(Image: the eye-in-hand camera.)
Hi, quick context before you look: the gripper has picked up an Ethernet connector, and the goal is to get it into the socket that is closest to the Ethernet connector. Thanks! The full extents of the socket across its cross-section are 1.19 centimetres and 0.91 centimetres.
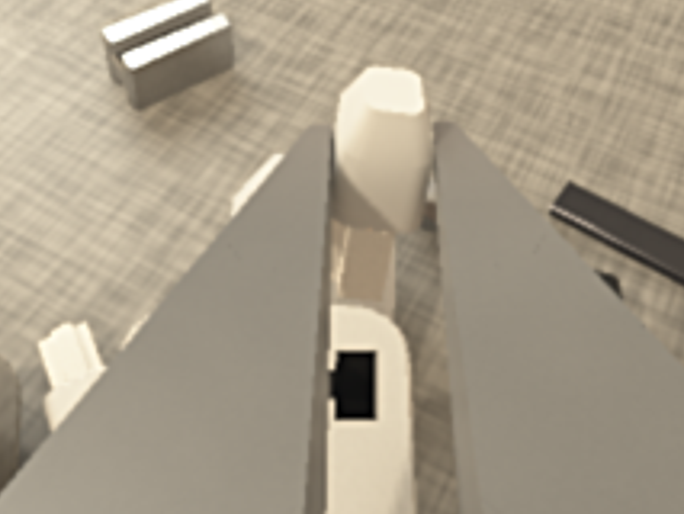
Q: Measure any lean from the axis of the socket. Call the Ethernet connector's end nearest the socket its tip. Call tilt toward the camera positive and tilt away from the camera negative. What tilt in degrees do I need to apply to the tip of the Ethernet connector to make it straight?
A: -13°
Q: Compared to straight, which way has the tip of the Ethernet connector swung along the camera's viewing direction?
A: Toward the camera
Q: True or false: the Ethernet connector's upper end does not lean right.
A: false
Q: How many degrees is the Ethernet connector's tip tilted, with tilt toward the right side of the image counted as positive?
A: -7°
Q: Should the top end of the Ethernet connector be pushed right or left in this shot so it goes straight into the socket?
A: Left.
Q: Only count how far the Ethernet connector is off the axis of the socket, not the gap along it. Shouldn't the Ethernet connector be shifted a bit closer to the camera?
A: Yes
